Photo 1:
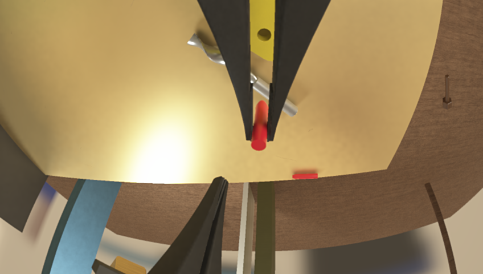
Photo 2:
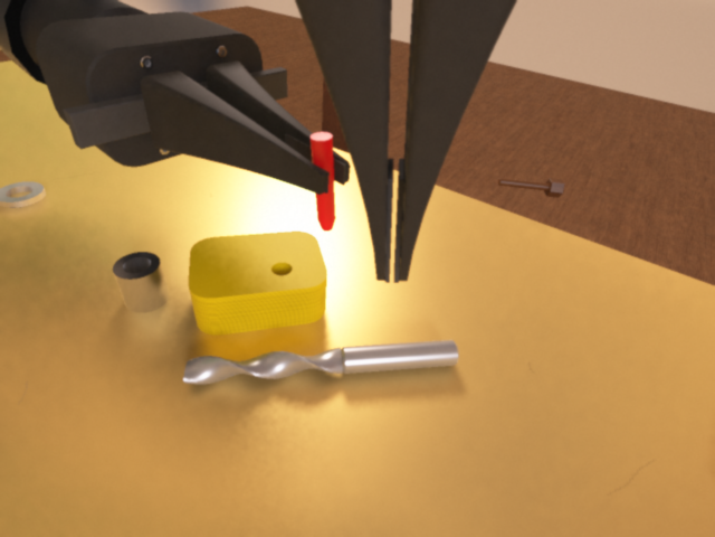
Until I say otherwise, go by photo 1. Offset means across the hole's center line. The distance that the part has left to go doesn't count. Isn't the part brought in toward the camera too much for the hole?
No
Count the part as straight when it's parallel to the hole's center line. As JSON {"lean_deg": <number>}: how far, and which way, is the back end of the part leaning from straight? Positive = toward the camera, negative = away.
{"lean_deg": 5}
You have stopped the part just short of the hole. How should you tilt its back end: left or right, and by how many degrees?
Right, 2°
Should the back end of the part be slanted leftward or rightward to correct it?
It should be slanted rightward.
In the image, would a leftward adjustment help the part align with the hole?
No
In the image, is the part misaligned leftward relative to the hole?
Yes
